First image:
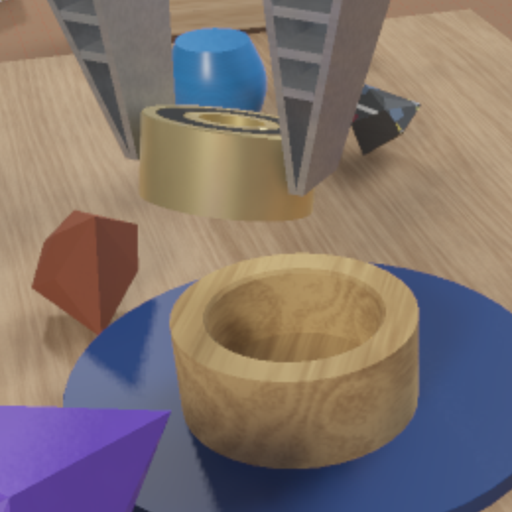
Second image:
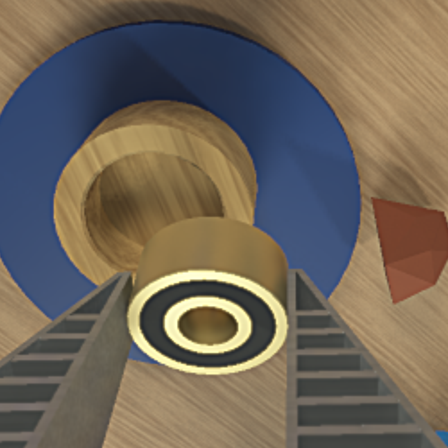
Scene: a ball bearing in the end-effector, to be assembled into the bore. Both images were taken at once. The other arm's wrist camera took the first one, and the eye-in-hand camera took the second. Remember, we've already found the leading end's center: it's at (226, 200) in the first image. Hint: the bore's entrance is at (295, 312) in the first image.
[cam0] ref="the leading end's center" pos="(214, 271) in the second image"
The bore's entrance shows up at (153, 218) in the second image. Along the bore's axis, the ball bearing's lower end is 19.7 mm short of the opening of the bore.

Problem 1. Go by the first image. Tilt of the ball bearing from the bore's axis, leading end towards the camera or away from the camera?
towards

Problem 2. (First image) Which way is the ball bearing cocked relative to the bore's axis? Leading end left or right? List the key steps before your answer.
Leading end at (226, 200)
10 mm back along its center line: (229, 152)
If it were straight, that would be at (221, 155)
The difference has a component of 8.0 px right
At about 4.9 px/mm, that's 8.0 / 4.9 = 1.6 mm
Its rear end leans asin(1.6 / 10) = 9° that way, so its leading end points left
Answer: left

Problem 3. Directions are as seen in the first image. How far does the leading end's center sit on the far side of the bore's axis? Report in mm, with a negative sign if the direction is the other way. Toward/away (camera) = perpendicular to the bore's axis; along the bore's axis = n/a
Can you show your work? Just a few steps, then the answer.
The first image: leading end at (226, 200), bore at (295, 312)
The second image: leading end at (214, 271), bore at (153, 218)
Let g be the gap along the axis, d the offset away from the first image's camera, and s the offset to the right in the first image
s ≈ -12.2 mm
In the first image it looks 23.9 mm out along the axis: 0.86 g + 0.51 d + 0.01 s = 23.9
In the second image it looks 18.3 mm across the axis (right is positive): 0.85 d - 0.53 s = 18.3
Solving: g = 19.7 mm, d = 13.9 mm
Answer: 13.9

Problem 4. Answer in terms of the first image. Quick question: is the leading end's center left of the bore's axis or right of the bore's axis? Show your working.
Leading end at (226, 200), bore at (295, 312)
Gap along the axis ≈ 19.7 mm
Pushed straight in, it lands at (235, 284)
Its miss has a component of 56.7 px left
Scale that way ≈ 4.63 px/mm
Offset = 56.7 / 4.63 = 12.2 mm
Answer: left
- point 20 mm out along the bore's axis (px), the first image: (289, 226)
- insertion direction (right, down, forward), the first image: [0.00, 0.77, 0.64]
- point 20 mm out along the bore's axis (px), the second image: (138, 255)
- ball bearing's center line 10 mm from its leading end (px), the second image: (210, 303)
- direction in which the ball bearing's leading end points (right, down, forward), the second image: [-0.01, -0.60, 0.80]
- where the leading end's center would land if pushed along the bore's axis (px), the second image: (222, 234)
